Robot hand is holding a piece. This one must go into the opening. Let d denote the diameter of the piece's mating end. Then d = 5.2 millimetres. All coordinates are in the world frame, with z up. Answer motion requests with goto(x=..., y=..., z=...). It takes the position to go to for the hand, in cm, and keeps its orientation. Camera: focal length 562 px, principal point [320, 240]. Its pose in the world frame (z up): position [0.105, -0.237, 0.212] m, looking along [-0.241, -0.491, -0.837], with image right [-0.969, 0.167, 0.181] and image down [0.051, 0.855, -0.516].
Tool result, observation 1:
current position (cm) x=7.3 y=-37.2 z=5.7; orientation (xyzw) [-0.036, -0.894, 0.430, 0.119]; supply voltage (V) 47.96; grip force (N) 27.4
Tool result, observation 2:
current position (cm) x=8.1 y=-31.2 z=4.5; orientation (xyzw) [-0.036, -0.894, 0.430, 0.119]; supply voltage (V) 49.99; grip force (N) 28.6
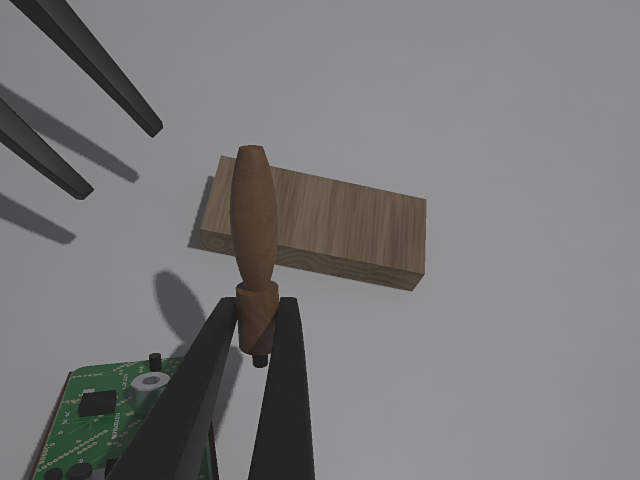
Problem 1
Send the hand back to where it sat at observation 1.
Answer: goto(x=7.3, y=-37.2, z=5.7)
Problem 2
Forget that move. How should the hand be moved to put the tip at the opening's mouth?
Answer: goto(x=11.6, y=-31.0, z=4.6)
